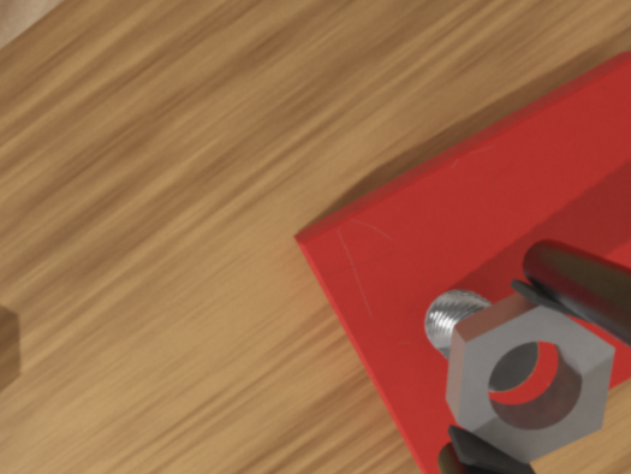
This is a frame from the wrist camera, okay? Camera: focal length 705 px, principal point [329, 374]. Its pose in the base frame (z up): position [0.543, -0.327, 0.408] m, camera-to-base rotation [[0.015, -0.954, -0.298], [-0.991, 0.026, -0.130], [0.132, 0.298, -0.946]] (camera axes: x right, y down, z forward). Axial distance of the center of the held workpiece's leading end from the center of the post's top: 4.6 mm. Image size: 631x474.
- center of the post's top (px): [503, 356]
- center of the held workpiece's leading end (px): [515, 364]
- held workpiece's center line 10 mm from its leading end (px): [529, 380]
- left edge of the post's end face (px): [467, 357]
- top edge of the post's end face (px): [505, 320]
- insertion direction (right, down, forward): [-0.13, -0.30, 0.95]
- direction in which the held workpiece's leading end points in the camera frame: [0.00, -0.30, 0.95]
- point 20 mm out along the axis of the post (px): [545, 388]
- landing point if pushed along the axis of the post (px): [506, 357]
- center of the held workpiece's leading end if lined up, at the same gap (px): [511, 363]
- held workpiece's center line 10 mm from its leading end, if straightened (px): [536, 380]
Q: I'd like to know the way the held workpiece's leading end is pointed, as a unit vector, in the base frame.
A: [0.00, -0.13, -0.99]
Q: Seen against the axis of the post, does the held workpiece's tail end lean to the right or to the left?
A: left
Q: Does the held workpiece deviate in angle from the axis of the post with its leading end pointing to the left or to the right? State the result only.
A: right
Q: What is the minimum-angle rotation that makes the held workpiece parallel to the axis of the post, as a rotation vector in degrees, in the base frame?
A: [8, 0, 0]
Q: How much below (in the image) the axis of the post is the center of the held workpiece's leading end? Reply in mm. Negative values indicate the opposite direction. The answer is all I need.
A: 0
